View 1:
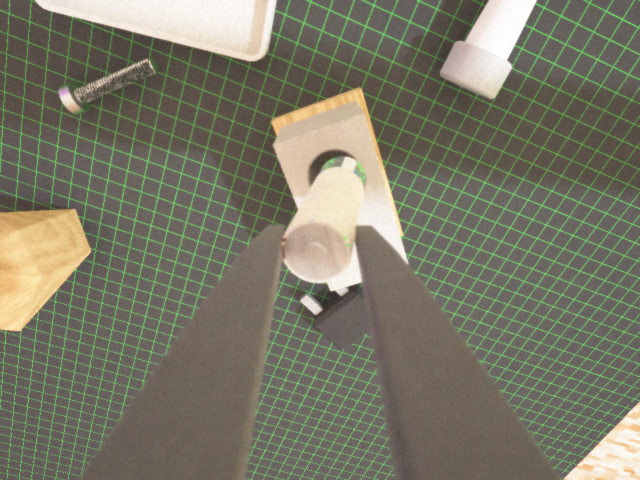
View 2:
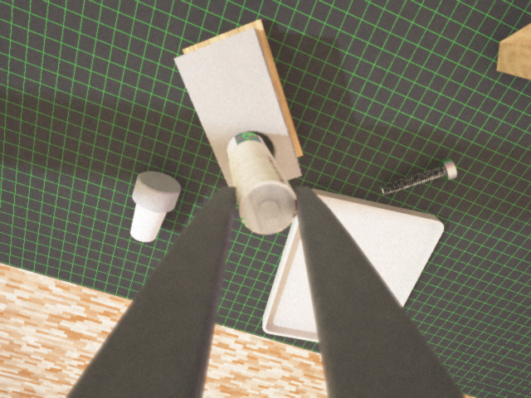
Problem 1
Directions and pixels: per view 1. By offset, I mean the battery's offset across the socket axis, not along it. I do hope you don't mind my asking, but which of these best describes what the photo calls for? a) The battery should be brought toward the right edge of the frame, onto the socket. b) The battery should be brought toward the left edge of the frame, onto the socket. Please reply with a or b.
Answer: b

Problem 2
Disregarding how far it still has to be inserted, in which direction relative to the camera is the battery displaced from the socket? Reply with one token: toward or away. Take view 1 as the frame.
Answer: away

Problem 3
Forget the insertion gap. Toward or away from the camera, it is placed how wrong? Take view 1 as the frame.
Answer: Too far away from the camera

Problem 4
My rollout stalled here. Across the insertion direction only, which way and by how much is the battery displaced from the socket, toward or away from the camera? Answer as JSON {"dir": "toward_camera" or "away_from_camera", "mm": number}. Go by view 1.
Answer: {"dir": "away_from_camera", "mm": 1.8}

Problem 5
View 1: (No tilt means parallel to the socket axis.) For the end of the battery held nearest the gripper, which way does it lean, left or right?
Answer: left
